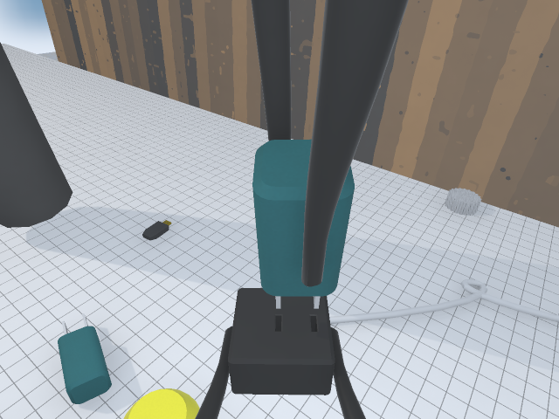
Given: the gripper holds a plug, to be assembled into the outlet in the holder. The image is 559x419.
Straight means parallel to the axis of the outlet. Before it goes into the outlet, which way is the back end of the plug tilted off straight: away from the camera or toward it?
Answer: The back end is tilted 11° toward the camera.
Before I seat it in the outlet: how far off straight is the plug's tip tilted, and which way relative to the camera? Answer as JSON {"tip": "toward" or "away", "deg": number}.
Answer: {"tip": "away", "deg": 11}
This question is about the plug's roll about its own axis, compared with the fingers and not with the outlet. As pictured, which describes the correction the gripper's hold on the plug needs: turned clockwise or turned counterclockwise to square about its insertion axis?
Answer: It needs to be turned counterclockwise.
